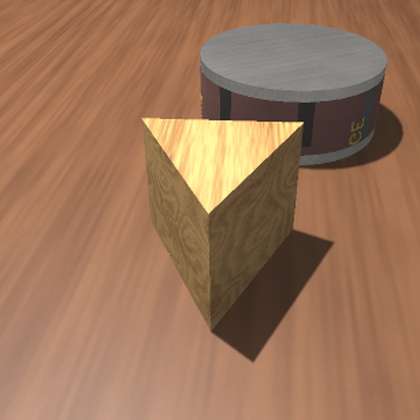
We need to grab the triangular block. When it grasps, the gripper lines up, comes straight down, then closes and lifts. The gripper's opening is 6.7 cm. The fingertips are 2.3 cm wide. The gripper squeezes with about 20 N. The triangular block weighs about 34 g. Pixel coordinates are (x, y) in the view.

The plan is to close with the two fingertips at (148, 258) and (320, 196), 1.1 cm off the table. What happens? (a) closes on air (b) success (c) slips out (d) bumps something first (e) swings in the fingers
b
